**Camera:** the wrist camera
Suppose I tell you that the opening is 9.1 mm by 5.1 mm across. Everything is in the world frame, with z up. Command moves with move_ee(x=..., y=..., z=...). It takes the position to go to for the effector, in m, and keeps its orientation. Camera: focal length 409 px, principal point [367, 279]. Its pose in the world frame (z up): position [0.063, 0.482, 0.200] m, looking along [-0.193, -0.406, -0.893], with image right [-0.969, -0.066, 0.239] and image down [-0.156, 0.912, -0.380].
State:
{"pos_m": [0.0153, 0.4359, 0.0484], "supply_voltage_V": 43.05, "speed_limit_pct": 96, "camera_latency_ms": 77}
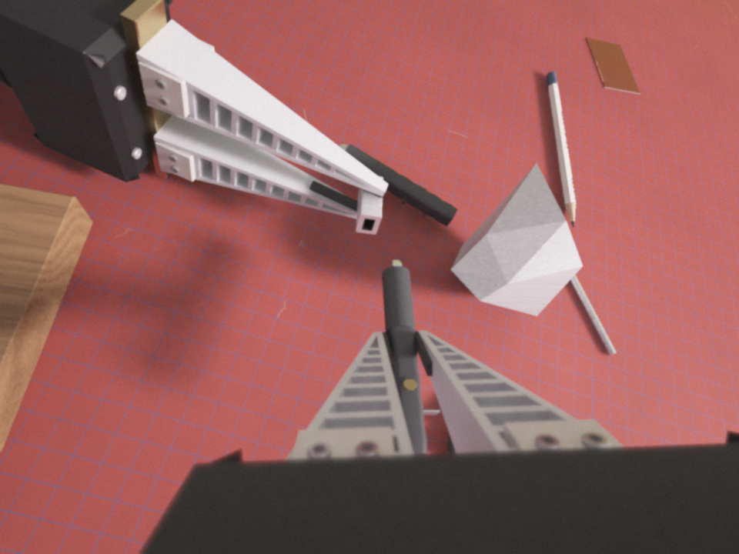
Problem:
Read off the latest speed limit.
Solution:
96%
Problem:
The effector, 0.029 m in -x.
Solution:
move_ee(x=-0.0137, y=0.4359, z=0.0484)
